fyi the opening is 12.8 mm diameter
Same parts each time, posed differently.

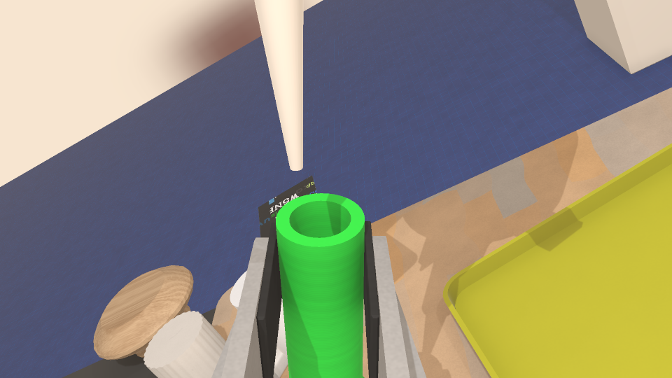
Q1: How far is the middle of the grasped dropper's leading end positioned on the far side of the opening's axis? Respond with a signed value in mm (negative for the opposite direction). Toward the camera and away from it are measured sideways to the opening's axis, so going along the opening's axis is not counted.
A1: -9
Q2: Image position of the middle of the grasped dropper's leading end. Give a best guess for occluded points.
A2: x=296, y=167
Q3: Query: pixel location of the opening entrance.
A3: x=320, y=218

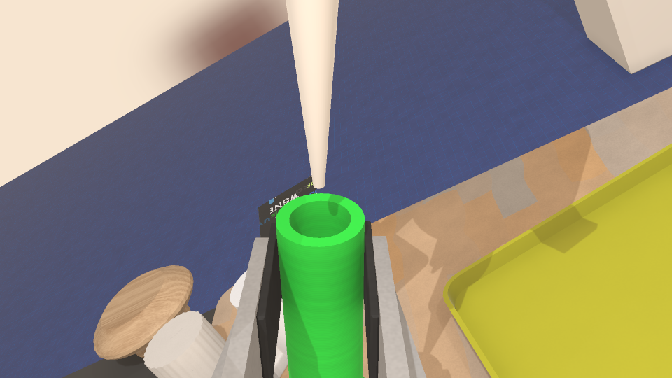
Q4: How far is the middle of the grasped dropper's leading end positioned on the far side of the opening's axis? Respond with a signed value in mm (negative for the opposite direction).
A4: 0
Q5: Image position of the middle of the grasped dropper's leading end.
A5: x=319, y=185
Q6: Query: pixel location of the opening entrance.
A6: x=320, y=218

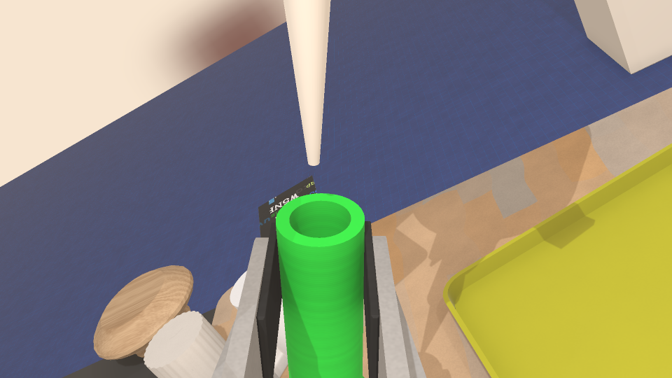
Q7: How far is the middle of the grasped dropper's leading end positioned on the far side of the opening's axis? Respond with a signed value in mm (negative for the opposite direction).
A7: 3
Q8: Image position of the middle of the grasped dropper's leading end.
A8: x=313, y=162
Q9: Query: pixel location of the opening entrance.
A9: x=320, y=218

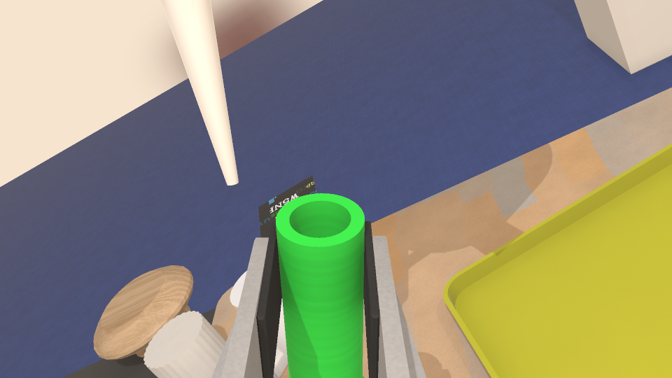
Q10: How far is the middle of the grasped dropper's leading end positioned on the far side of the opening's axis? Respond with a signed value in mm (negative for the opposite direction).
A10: 0
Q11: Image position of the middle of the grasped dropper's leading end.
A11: x=232, y=183
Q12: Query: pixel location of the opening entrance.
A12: x=320, y=218

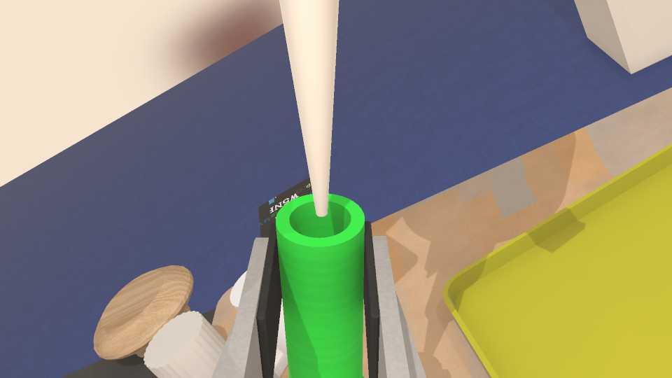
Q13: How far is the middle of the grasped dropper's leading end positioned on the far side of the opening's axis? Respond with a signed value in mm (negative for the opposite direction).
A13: -2
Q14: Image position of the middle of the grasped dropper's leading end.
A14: x=321, y=213
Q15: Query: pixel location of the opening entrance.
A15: x=320, y=218

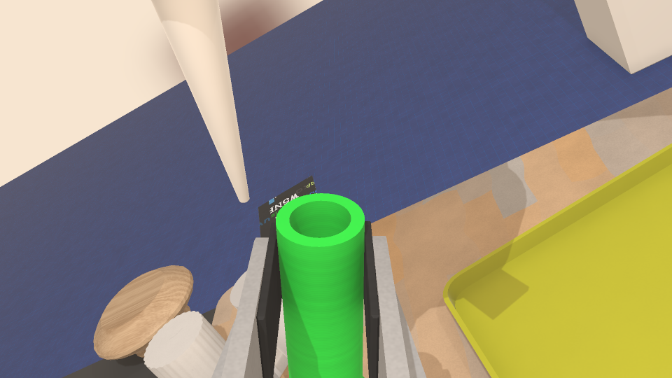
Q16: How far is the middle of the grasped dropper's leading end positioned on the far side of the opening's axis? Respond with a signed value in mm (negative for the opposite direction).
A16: 9
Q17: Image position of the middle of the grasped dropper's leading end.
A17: x=244, y=199
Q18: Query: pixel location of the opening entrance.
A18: x=320, y=218

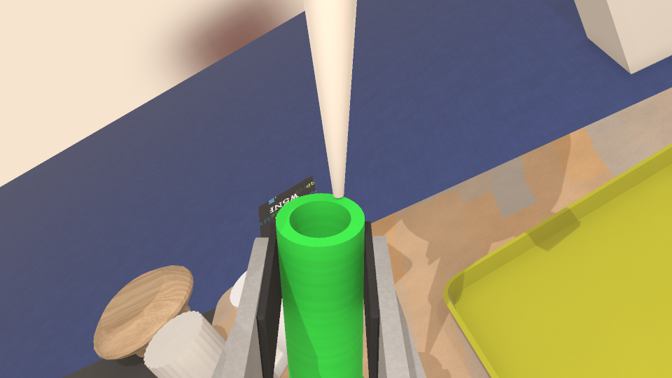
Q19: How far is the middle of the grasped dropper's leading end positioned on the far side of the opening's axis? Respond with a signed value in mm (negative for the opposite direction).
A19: 8
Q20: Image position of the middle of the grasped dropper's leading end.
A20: x=338, y=195
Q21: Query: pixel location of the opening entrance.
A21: x=320, y=218

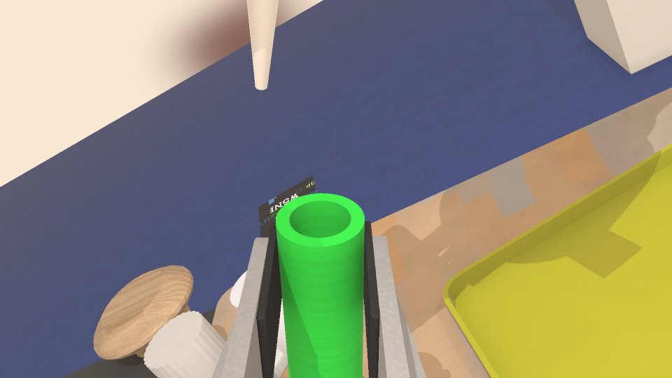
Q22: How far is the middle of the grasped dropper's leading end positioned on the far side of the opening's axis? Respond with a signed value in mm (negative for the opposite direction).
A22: 7
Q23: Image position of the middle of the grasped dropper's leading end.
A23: x=261, y=86
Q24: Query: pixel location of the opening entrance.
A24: x=320, y=218
